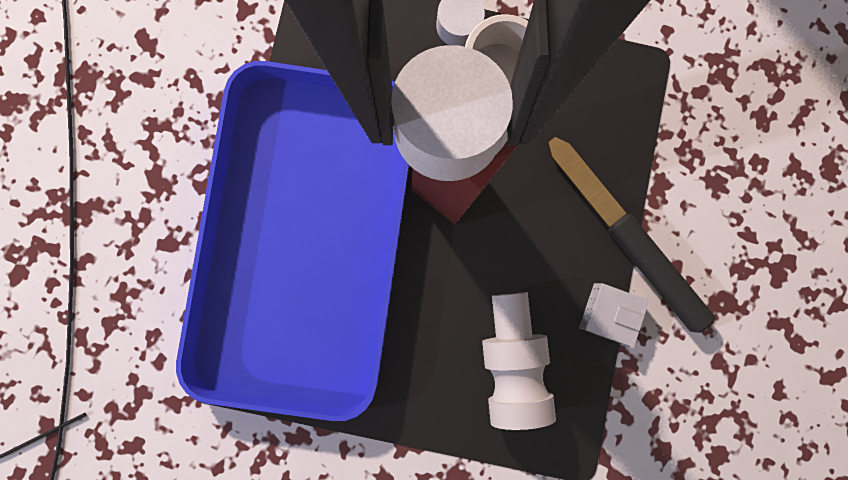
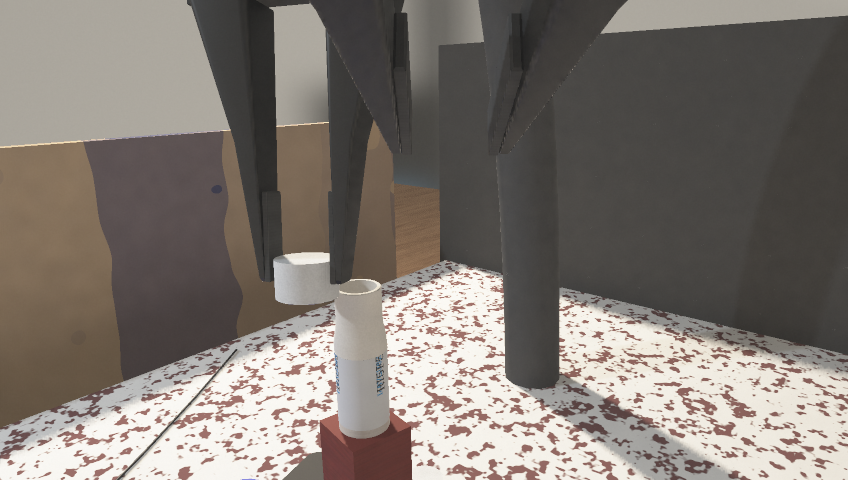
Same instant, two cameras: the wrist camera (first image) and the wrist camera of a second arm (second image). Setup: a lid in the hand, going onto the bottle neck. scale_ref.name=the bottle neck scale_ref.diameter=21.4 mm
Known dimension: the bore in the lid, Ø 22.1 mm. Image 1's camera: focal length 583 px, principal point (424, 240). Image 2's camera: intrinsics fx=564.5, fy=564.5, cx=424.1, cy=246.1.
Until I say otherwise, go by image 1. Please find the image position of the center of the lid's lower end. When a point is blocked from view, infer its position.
(448, 129)
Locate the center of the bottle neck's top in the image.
(506, 54)
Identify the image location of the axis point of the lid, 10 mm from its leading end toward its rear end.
(450, 113)
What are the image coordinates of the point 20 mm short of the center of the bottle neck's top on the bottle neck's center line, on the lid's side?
(522, 17)
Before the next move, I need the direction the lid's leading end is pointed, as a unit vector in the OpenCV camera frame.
[-0.01, 0.19, 0.98]
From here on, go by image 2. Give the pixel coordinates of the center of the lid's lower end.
(307, 296)
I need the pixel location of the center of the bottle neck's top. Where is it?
(357, 286)
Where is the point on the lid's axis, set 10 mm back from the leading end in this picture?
(306, 273)
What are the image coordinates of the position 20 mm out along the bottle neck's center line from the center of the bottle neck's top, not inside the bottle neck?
(355, 243)
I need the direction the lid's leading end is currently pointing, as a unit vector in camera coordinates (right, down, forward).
[0.00, 0.99, 0.17]
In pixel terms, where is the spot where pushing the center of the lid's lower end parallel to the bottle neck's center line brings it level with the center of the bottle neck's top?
(308, 300)
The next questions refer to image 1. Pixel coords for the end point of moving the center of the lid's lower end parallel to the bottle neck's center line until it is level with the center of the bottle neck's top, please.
(447, 131)
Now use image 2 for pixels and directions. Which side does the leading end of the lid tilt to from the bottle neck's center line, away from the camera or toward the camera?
Toward
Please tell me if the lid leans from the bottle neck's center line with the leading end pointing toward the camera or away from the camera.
Toward
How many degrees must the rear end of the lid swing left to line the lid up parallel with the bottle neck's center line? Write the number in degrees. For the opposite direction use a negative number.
2
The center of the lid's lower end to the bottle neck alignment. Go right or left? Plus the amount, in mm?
21.6 mm right
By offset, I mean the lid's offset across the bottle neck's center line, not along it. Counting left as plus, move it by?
-21.6 mm
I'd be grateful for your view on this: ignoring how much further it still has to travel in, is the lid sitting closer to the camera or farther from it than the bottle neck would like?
closer
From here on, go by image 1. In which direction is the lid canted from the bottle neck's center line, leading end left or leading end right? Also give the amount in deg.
3° right
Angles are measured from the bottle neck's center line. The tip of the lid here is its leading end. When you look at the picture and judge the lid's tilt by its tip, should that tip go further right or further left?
The tip should go further left.
